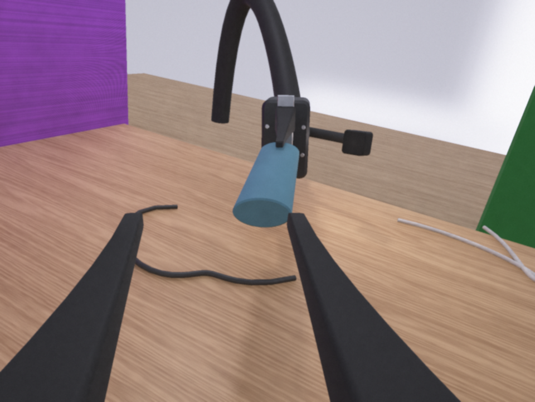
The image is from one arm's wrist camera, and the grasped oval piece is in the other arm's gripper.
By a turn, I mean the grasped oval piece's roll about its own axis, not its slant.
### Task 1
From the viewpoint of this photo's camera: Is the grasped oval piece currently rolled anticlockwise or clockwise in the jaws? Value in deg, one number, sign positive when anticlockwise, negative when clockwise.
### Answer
0

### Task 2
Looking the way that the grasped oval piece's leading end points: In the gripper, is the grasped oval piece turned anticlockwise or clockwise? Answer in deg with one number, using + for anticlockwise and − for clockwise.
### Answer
0
